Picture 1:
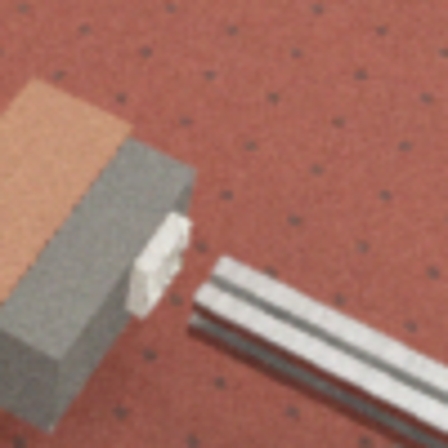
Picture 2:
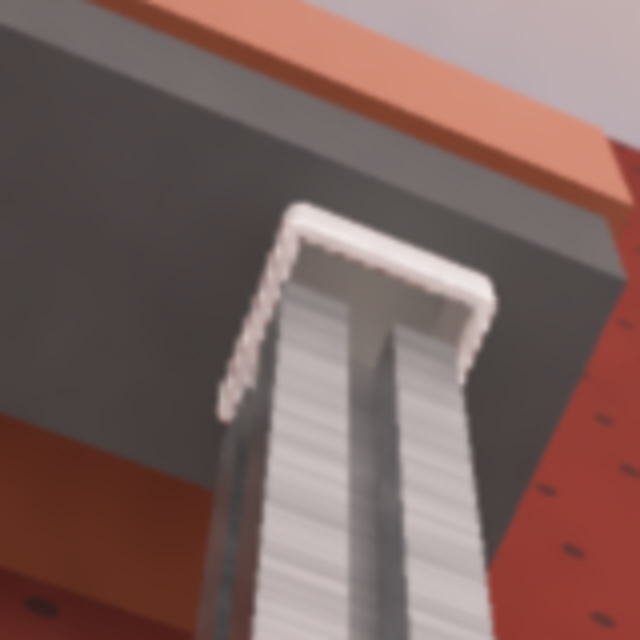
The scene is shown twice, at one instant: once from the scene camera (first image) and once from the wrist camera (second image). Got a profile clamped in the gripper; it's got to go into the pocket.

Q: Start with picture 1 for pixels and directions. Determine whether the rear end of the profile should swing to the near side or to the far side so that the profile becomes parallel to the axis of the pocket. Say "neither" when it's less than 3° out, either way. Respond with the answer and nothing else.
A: neither

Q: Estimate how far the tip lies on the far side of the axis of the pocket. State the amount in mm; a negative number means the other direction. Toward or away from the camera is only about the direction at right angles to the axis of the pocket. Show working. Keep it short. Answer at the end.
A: Picture 1: tip at [204, 295], pocket at [166, 270]
Picture 2: tip at [337, 396], pocket at [354, 361]
Let g be the gap along the axis, d the offset away from picture 1's camera, and s the offset downward in picture 1
s ≈ 1.5 mm
In picture 1 it looks 14.1 mm out along the axis: 0.98 g + 0.19 d = 14.1
In picture 2 it looks 3.7 mm out along the axis: 0.34 g + 0.92 d + 0.2 s = 3.7
Solving: g = 14.7 mm, d = -1.7 mm
=> -1.7

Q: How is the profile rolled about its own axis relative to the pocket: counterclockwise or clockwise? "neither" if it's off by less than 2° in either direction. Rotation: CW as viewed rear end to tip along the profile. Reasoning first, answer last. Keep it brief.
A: Across its tip, its midline runs from [189, 316] to [219, 273]
Matched to the pocket, that would run from [189, 316] to [219, 273]
So it's rolled about 0°
=> neither
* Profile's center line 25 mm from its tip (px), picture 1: [275, 331]
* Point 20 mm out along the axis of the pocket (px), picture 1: [222, 298]
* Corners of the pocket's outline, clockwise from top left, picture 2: [301, 241], [473, 310], [403, 472], [238, 409]
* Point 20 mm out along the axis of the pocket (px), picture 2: [354, 426]
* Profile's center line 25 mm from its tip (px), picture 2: [335, 489]
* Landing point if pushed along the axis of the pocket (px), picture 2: [337, 349]
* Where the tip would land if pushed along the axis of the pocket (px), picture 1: [163, 273]
